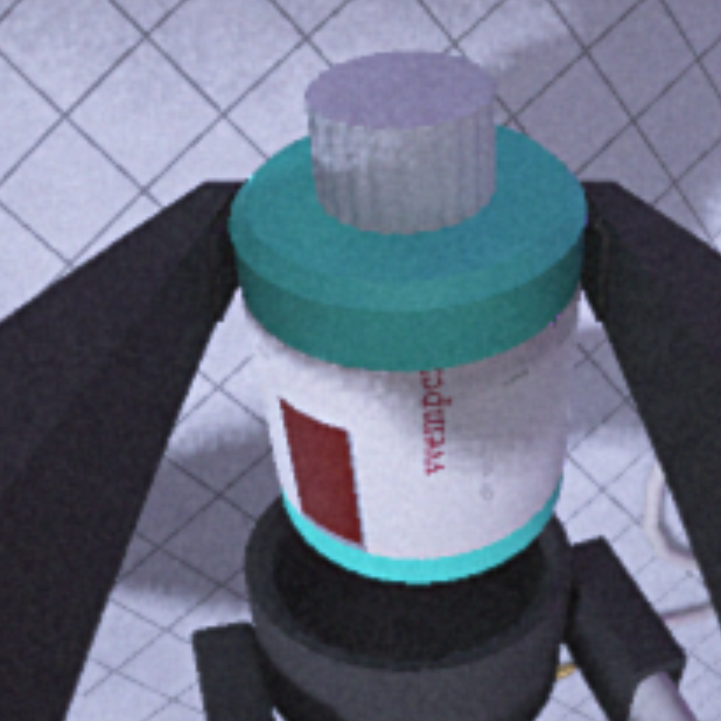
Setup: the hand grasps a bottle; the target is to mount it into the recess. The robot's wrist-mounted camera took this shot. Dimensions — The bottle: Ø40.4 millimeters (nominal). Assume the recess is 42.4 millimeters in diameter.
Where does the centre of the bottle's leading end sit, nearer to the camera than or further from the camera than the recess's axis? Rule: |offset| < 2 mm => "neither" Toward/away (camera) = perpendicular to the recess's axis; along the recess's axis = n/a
neither
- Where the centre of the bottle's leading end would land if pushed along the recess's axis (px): (422, 551)
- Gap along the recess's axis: 15.0 mm
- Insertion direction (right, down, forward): [0.01, 0.93, 0.37]
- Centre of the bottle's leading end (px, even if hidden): (422, 476)
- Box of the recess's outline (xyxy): [271, 467, 544, 649]
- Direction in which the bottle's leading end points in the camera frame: [0.05, 0.84, 0.53]
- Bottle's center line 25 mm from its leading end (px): (415, 346)
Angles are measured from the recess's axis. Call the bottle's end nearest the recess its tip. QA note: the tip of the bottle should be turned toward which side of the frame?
Left
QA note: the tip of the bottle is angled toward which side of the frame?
Right
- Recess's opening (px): (407, 548)
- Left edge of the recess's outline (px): (272, 547)
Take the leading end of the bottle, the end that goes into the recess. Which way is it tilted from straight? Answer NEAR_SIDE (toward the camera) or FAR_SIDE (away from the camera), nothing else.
FAR_SIDE
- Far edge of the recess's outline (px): (407, 467)
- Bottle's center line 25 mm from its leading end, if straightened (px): (421, 325)
